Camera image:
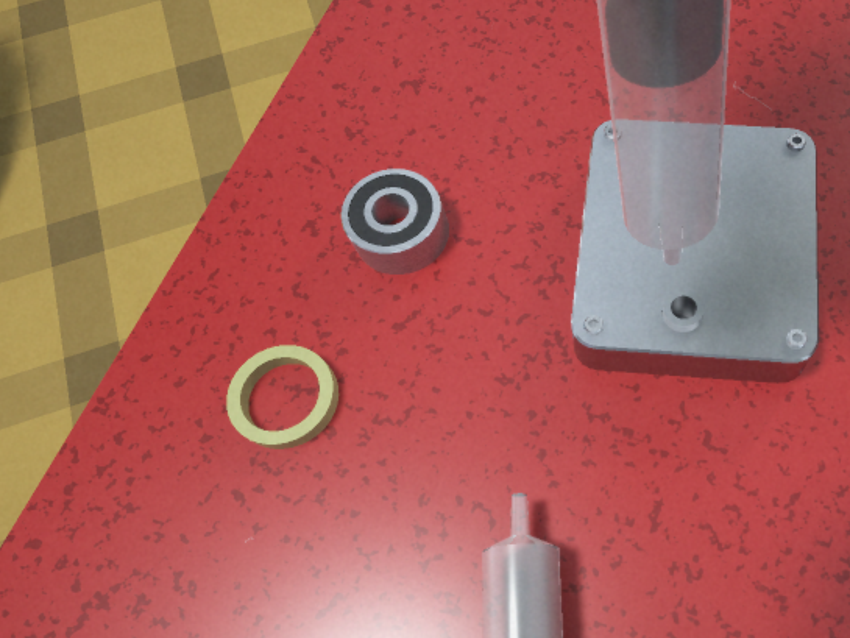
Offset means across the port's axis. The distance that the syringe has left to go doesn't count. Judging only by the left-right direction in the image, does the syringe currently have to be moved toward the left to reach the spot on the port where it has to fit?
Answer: No
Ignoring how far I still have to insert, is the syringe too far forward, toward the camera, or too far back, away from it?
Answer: It's too far forward.
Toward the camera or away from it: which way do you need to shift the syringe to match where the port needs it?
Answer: Away
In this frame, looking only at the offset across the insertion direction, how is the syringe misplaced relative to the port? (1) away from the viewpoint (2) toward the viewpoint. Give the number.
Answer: 2
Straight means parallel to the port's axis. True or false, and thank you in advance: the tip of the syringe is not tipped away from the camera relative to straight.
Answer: True
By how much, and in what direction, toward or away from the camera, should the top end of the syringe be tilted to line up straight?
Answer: 5° toward the camera
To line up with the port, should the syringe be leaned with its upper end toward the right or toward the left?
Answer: Its upper end should be leaned toward the right.
